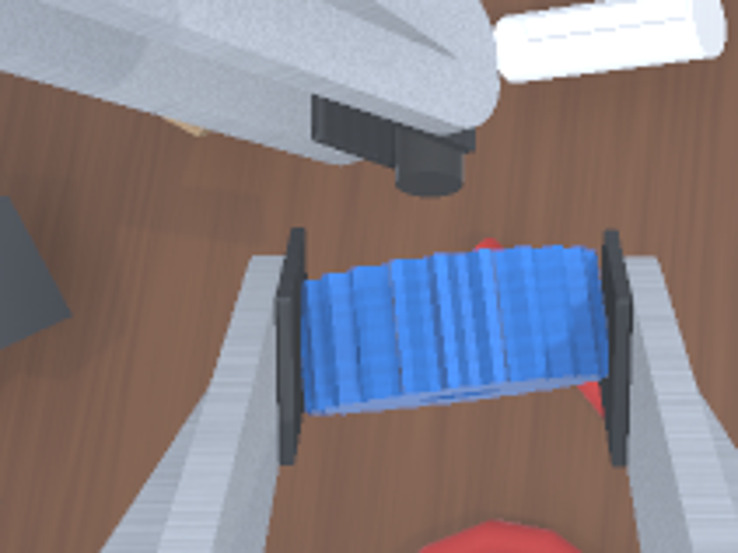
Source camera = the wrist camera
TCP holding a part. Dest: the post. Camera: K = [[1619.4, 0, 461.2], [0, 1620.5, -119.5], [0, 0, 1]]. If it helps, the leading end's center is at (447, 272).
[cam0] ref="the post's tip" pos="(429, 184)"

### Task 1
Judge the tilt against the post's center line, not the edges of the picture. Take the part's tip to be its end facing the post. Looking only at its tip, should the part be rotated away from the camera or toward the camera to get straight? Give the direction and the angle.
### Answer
Away from the camera, 12°

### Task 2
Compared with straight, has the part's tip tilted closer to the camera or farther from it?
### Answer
Closer to the camera.

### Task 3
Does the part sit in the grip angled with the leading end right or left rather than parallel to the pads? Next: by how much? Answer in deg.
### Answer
7 degrees left

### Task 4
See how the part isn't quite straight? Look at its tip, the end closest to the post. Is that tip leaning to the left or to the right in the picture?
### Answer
Left

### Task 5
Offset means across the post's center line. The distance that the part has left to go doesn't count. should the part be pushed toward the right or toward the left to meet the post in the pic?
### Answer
toward the left

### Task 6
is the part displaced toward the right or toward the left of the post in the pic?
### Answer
toward the right
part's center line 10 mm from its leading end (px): (458, 377)
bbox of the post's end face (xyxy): [395, 171, 463, 197]
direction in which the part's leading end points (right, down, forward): [-0.12, -0.93, 0.34]

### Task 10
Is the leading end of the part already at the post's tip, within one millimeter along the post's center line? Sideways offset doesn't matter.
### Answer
no
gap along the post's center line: 9.2 mm
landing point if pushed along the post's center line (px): (447, 185)
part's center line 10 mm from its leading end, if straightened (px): (446, 374)
